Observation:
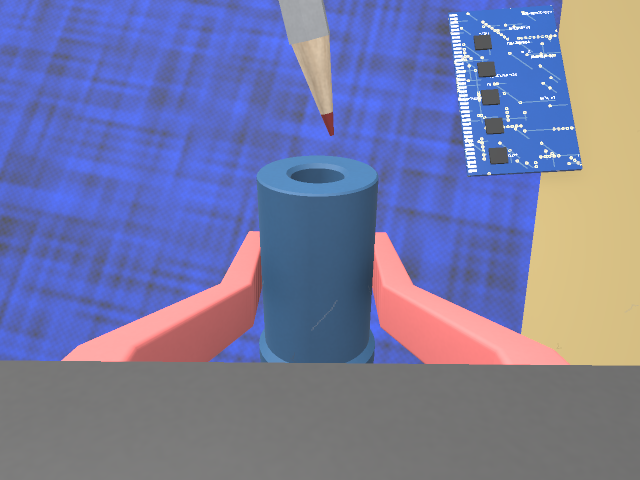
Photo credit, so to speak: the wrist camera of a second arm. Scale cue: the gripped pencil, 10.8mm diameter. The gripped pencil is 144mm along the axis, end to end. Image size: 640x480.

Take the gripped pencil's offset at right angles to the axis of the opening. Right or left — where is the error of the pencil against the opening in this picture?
Right
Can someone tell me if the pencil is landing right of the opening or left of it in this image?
It's landing right of it.
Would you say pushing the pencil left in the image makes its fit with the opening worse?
No
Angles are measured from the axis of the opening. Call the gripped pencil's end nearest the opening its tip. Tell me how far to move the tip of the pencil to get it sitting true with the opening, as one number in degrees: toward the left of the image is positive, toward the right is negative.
13.6°
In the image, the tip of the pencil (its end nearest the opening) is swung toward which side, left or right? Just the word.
right
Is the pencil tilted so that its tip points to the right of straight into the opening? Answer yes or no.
yes
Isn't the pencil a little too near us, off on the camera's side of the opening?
No
